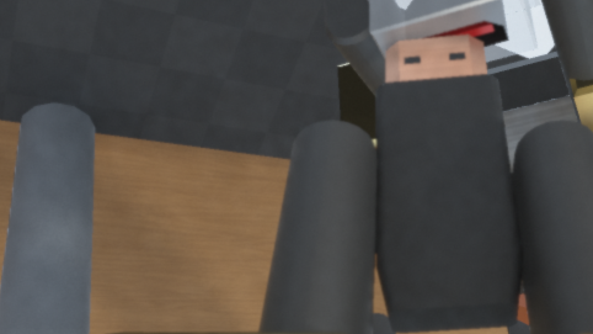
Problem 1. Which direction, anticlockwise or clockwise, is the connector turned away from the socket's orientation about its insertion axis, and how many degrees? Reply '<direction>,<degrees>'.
clockwise,15
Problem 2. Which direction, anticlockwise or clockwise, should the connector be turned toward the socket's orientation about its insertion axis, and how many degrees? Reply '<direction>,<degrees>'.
anticlockwise,15
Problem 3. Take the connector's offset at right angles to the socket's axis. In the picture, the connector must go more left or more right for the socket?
More right
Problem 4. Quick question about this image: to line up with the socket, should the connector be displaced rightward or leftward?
It should be displaced rightward.
